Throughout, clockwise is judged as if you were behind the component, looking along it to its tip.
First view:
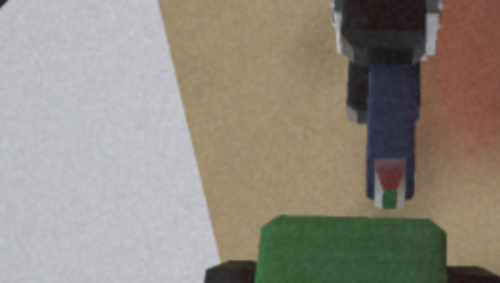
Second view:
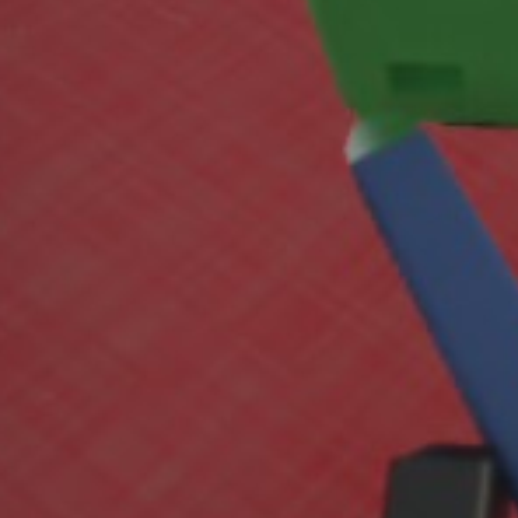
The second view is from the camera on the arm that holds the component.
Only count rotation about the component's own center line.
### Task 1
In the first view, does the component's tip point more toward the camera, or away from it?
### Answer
toward
